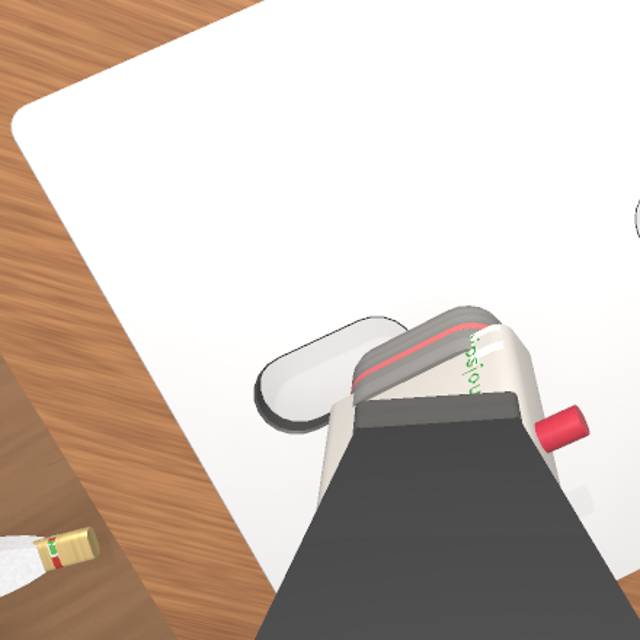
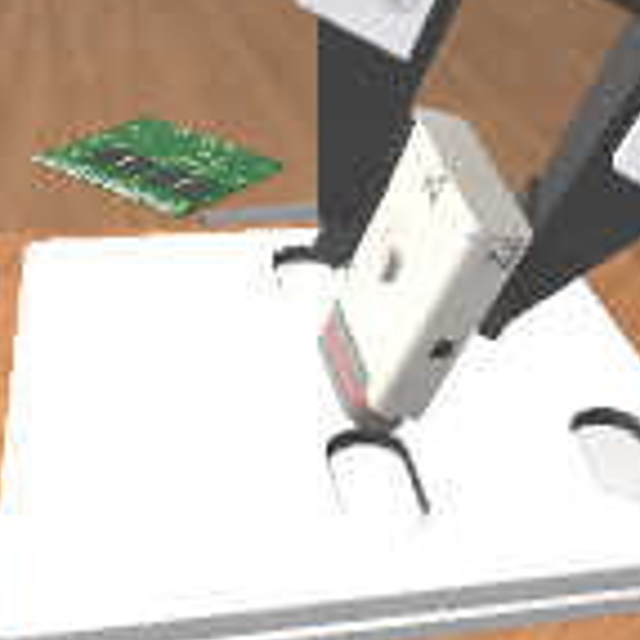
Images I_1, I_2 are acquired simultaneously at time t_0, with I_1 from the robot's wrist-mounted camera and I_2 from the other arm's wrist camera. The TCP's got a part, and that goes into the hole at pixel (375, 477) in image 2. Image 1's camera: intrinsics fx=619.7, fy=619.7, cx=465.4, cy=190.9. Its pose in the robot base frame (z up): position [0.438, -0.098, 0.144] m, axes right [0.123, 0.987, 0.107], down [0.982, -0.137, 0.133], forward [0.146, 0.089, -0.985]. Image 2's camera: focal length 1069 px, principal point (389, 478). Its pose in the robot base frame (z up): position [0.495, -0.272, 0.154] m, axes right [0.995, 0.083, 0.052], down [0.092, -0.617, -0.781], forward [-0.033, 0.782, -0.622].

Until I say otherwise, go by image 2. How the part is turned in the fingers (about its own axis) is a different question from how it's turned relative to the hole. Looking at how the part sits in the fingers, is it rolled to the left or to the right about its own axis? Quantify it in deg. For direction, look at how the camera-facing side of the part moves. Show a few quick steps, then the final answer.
Across its tip, its midline runs from (329, 379) to (385, 384)
Square in the fingers, that would run from (329, 368) to (386, 395)
So it's rolled about 30° to the right
Answer: Right, 30°
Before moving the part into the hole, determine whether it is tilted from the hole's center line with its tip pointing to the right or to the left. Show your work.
Tip at (357, 381)
30 mm back along its center line: (423, 260)
If it were straight, that would be at (363, 238)
The difference has a component of 60.6 px to the right
At about 5.69 px/mm, that's 60.6 / 5.69 = 10.7 mm
Its back end leans asin(10.7 / 30) = 21° that way, so its tip points to the left
Answer: Left
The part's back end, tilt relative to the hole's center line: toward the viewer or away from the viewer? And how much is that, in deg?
Toward, 6°
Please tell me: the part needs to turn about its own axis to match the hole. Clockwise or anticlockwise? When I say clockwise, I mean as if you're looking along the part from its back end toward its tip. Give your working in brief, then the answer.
Across its tip, its midline runs from (329, 379) to (385, 384)
Matched to the hole, that would run from (328, 375) to (386, 387)
So it's rolled about 8° anticlockwise
Answer: Clockwise
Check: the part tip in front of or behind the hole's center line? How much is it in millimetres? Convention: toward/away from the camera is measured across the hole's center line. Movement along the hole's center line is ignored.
Behind, 18.1 mm
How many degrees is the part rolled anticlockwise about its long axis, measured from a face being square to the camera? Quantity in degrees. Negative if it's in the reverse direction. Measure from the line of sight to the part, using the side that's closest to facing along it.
36
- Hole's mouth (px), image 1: (336, 375)
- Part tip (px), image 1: (428, 351)
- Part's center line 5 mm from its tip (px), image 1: (428, 372)
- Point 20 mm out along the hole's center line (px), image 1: (324, 429)
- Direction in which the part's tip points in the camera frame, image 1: [-0.08, -0.49, 0.87]
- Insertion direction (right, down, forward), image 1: [-0.11, -0.13, 0.99]
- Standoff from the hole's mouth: 9.1 mm
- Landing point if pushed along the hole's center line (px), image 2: (356, 420)
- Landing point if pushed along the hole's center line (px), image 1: (426, 333)
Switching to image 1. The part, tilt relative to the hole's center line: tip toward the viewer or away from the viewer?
Toward
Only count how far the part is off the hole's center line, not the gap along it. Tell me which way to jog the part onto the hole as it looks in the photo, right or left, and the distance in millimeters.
Left, 16.2 millimeters
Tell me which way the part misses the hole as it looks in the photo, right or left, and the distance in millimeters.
Right, 16.2 millimeters
